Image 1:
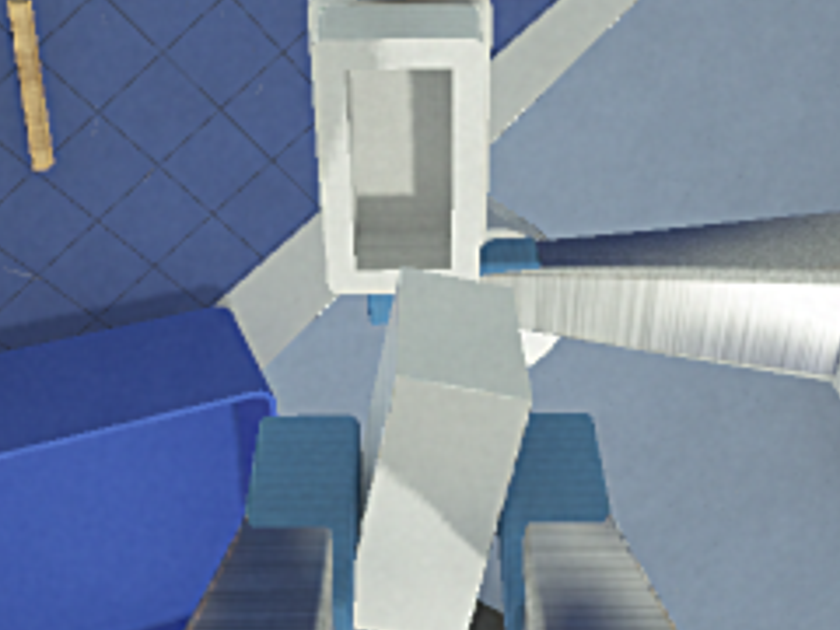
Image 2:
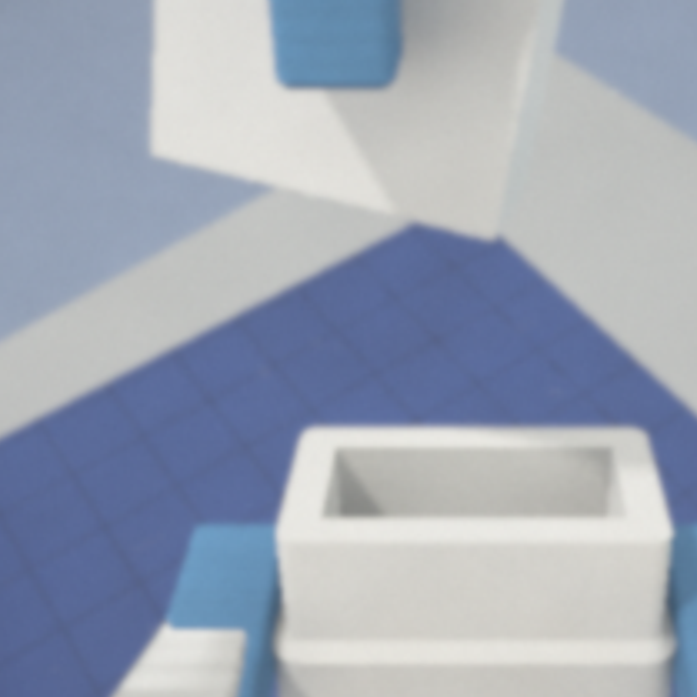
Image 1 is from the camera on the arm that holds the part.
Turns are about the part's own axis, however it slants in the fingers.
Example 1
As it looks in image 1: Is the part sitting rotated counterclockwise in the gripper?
No
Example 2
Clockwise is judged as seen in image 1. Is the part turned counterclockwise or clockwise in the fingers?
Clockwise
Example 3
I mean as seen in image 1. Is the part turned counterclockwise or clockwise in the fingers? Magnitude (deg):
13° clockwise
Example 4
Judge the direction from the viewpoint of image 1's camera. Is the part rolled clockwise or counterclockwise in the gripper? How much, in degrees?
13° clockwise
